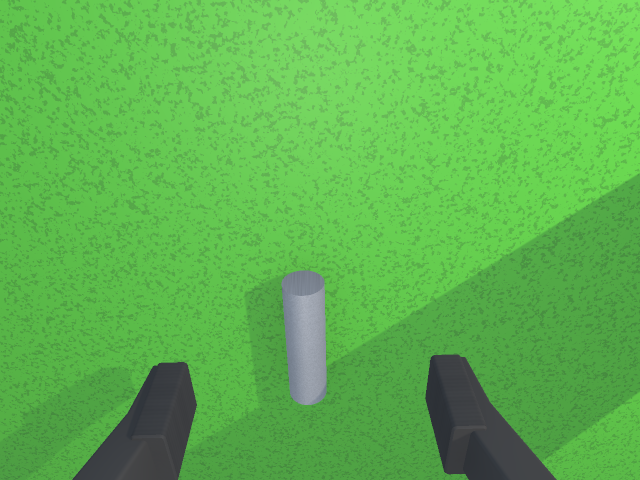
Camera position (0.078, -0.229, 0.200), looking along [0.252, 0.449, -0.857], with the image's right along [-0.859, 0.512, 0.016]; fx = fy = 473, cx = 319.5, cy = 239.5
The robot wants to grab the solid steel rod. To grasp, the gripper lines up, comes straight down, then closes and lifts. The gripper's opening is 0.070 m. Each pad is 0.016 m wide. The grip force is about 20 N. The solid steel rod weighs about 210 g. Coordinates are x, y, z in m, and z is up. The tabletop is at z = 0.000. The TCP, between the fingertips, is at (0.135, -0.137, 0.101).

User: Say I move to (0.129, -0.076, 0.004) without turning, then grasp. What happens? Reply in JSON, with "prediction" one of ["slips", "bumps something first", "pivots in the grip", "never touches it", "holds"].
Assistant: {"prediction": "bumps something first"}

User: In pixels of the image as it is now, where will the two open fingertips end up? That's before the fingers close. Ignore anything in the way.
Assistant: (312, 307) and (445, 303)
